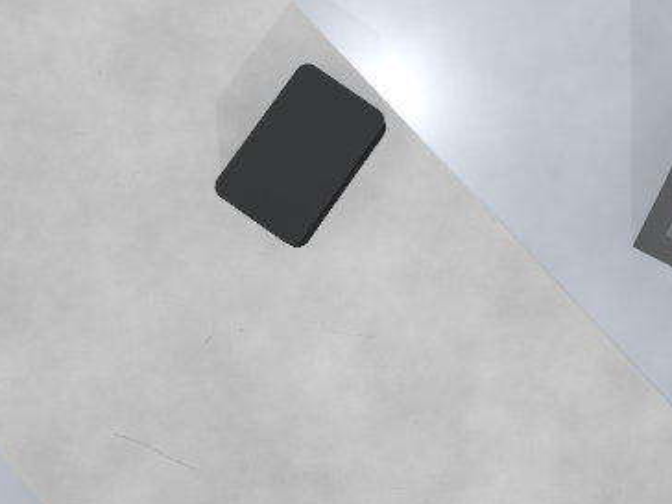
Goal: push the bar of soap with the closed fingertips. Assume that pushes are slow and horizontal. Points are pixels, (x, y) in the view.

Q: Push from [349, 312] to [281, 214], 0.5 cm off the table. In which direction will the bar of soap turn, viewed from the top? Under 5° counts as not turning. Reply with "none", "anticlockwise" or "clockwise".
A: clockwise
